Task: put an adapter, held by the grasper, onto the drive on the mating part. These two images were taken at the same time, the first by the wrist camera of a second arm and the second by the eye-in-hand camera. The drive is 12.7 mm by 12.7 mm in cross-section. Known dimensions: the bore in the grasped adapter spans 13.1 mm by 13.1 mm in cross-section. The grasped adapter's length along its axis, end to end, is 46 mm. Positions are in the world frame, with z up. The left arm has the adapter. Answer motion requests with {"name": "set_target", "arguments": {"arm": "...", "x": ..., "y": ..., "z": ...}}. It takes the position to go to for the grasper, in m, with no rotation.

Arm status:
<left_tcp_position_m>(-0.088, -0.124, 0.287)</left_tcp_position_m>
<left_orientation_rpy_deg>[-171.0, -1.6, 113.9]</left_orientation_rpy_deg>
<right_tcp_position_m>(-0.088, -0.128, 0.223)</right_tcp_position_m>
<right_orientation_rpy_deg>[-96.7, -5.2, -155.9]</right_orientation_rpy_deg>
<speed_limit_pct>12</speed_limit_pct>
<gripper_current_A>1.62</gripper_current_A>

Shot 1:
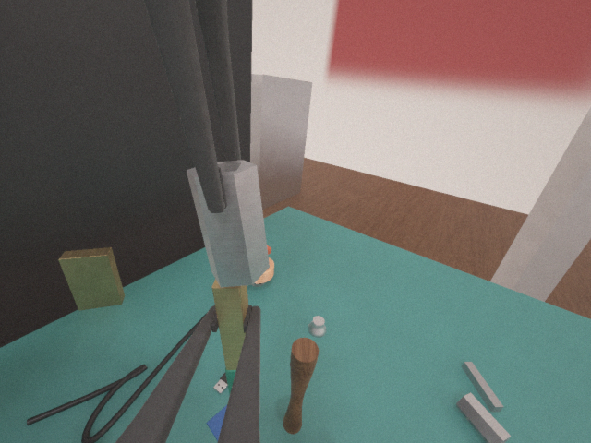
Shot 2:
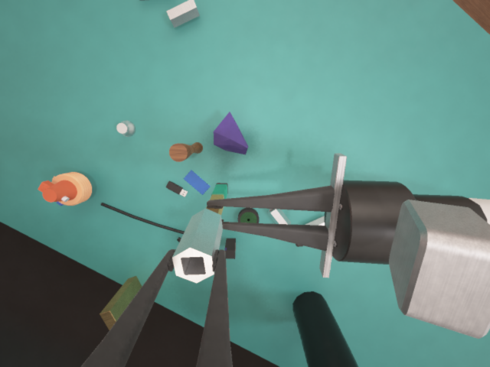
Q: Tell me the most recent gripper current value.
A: 1.62 A

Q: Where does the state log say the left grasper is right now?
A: (-0.088, -0.124, 0.287)
